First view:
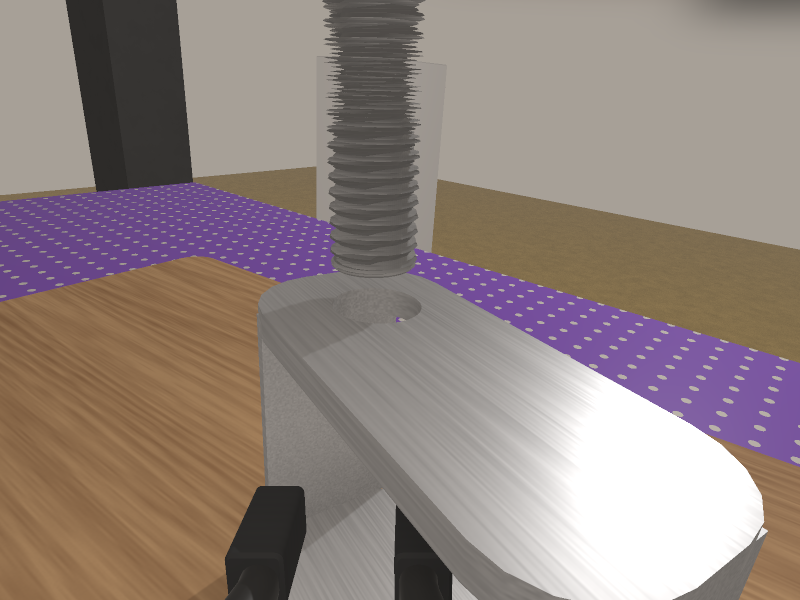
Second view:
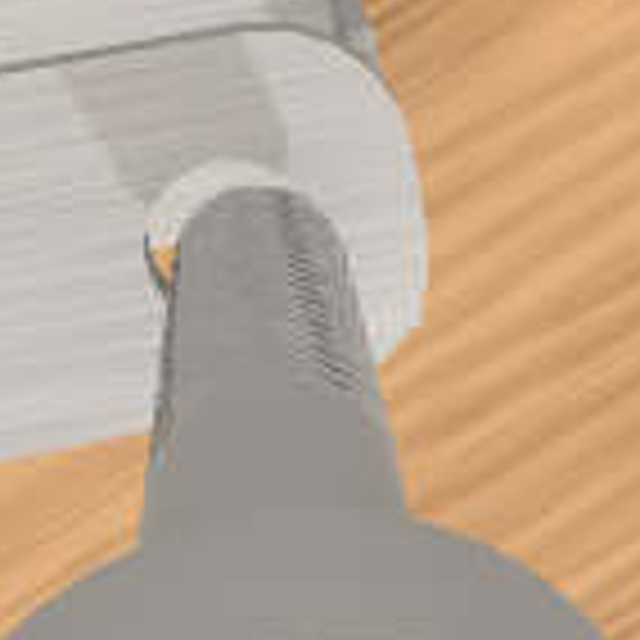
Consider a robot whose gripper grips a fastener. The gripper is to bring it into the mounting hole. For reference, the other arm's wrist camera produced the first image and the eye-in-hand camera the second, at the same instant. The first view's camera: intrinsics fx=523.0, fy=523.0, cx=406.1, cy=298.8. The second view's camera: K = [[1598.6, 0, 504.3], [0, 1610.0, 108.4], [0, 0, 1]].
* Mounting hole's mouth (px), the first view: (376, 304)
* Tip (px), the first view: (373, 264)
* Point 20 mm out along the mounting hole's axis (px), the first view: (380, 218)
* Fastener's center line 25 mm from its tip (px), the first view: (373, 151)
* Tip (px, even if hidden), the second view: (259, 266)
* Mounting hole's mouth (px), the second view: (231, 244)
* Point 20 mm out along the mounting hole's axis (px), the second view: (230, 300)
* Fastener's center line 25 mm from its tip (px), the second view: (263, 336)
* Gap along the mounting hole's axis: 0.87 cm
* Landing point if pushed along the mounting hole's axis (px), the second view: (258, 243)
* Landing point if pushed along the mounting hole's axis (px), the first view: (372, 299)

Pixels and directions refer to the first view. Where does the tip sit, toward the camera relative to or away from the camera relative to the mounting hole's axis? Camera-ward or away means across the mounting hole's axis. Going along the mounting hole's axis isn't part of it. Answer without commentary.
Away

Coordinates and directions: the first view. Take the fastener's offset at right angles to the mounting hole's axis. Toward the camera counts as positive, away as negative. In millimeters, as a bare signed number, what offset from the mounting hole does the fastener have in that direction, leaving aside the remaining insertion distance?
-3.0

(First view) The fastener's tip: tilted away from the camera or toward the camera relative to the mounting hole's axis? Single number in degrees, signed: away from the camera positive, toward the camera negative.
0

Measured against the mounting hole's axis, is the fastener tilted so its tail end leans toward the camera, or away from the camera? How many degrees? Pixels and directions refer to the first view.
0°

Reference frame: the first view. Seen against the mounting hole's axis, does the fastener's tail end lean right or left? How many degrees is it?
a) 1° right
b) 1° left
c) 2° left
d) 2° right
c

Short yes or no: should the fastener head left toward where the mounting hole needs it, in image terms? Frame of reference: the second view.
Yes

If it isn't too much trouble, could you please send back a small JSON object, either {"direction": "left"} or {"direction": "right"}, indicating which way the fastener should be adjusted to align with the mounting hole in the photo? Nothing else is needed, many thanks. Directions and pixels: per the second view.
{"direction": "left"}
